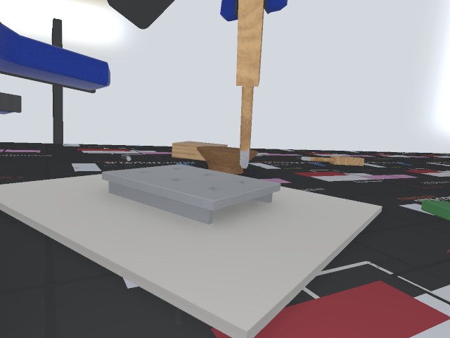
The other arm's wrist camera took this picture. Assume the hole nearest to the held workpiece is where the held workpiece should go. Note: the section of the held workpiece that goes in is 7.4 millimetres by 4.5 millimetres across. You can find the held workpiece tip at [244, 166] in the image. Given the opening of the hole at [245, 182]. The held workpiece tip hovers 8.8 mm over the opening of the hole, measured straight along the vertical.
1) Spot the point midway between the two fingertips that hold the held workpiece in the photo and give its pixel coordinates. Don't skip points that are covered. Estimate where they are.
[251, 13]
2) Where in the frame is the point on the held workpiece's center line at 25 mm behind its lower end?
[246, 123]
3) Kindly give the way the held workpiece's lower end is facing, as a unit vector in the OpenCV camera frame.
[-0.01, 0.87, 0.50]
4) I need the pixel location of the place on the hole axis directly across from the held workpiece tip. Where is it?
[246, 166]
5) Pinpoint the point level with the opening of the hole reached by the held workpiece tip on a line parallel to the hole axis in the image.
[242, 182]
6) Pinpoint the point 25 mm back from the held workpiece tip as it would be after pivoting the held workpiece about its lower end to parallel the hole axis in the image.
[248, 120]
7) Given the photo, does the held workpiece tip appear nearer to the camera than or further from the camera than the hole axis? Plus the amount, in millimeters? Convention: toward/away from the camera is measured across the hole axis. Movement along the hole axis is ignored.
Hard to tell from this view: probably between 10.0 mm nearer and 3.0 mm further. A closer look or another angle would help.
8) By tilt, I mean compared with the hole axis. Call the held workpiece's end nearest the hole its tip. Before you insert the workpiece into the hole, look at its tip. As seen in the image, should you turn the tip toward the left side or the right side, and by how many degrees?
The left side, 2 degrees
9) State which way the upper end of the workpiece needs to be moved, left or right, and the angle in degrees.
Right, 2 degrees
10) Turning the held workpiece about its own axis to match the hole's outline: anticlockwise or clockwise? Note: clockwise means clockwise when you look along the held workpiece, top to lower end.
Clockwise
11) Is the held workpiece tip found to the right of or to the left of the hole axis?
Left
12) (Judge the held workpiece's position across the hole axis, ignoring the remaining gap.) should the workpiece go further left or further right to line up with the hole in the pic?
further right
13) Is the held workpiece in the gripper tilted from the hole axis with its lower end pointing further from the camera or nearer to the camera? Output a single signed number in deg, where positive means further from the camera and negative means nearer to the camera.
+21
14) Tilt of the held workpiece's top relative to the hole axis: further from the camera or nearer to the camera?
Nearer
